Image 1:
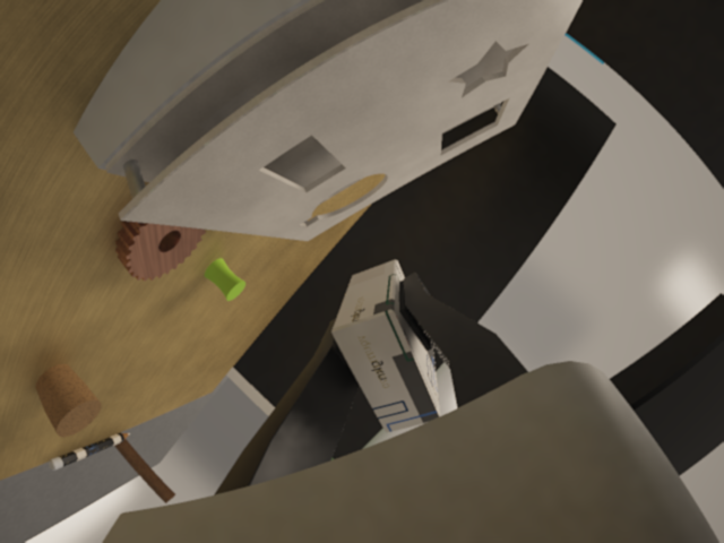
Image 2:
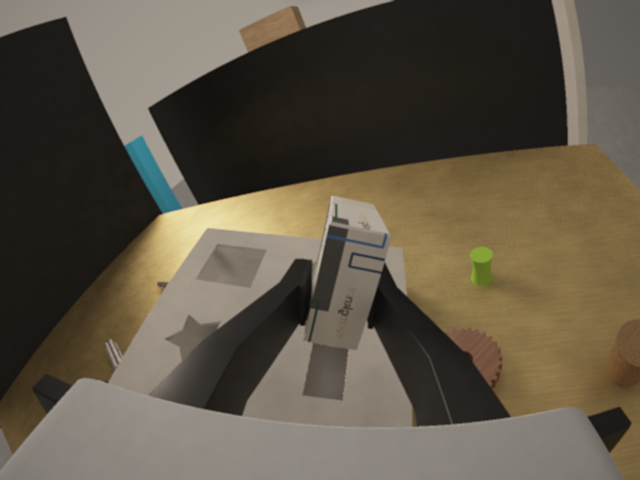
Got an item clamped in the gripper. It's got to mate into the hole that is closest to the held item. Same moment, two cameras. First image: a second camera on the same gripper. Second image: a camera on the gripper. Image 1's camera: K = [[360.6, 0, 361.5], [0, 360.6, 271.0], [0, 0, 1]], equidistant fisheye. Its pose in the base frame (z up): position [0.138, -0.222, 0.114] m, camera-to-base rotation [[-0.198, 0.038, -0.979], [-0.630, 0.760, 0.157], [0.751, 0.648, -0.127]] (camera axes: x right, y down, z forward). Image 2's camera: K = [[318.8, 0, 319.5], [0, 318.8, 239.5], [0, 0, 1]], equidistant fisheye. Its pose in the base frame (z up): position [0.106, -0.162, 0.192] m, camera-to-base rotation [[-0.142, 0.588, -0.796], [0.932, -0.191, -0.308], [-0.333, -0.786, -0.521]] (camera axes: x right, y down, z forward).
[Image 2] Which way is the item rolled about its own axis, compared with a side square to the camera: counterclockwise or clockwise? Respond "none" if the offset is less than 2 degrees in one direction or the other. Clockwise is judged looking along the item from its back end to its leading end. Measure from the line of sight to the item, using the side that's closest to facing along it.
Counterclockwise
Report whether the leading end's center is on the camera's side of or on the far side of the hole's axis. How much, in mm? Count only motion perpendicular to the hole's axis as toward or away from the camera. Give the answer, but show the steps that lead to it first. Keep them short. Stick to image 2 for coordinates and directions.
Image 2: leading end at [330, 314], hole at [328, 361]
Image 1: leading end at [368, 289], hole at [308, 168]
Let g be the gap along the axis, d the offset away from image 2's camera, and s the offset to the right in image 2
s ≈ -0.4 mm
In image 2 it looks 18.3 mm out along the axis: 0.52 g + 0.85 d = 18.3
In image 1 it looks 41.6 mm out along the axis: 0.93 g + 0.36 d + 0.09 s = 41.6
Solving: g = 47.7 mm, d = -7.7 mm
Answer: 7.7 mm to the camera's side
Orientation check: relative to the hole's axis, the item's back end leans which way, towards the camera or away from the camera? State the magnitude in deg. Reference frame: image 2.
18 degrees away
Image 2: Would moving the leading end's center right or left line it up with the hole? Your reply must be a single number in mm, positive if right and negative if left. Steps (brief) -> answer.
Leading end at [330, 314], hole at [328, 361]
Gap along the axis ≈ 48.1 mm
Pushed straight in, it lands at [326, 374]
Its miss has a component of 0.8 px left
Scale that way ≈ 1.96 px/mm
Offset = 0.8 / 1.96 = 0.4 mm
Answer: 0.4
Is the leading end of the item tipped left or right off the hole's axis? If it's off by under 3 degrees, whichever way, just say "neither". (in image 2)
Left
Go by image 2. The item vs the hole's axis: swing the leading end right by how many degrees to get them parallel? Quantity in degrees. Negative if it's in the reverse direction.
9
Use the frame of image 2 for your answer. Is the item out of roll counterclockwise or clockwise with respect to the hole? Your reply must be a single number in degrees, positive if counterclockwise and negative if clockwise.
3
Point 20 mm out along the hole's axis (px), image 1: [334, 215]
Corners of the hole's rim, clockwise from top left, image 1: [258, 170], [311, 134], [346, 168], [306, 192]
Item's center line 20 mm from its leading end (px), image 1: [391, 340]
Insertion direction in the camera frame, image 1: [-0.48, -0.88, 0.06]
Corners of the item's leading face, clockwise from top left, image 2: [313, 287], [350, 294], [354, 350], [305, 341]
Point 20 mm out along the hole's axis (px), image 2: [330, 339]
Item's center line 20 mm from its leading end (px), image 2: [342, 269]
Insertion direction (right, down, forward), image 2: [-0.02, 0.80, 0.60]
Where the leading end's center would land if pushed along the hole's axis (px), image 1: [300, 163]
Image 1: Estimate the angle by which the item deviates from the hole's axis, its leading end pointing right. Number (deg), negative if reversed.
4
